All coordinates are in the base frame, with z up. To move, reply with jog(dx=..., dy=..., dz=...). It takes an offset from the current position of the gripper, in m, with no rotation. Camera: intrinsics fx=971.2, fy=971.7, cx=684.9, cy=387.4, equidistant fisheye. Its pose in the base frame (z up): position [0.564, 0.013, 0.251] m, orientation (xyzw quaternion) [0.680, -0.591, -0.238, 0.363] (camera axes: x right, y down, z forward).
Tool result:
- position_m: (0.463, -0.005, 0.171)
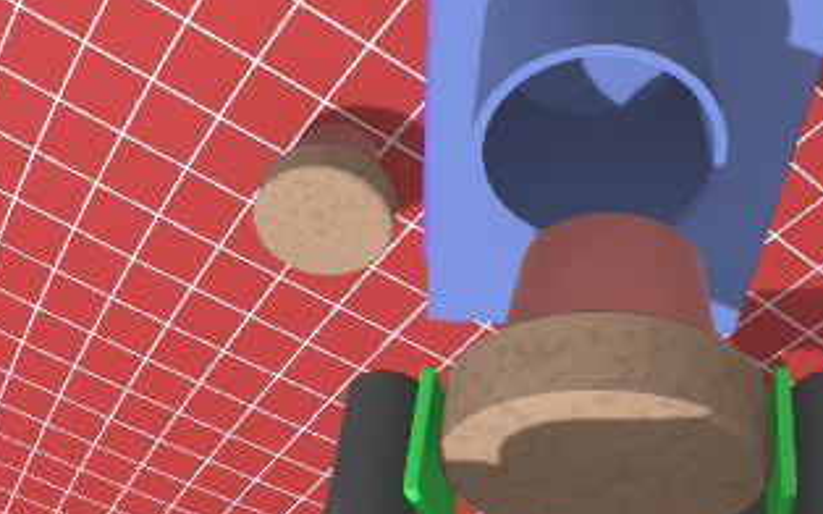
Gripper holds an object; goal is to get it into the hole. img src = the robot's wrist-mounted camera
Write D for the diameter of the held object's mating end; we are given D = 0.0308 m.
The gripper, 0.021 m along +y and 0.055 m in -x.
jog(dx=-0.055, dy=0.021, dz=0.000)
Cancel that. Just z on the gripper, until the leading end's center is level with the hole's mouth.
jog(dx=0.000, dy=0.000, dz=-0.003)
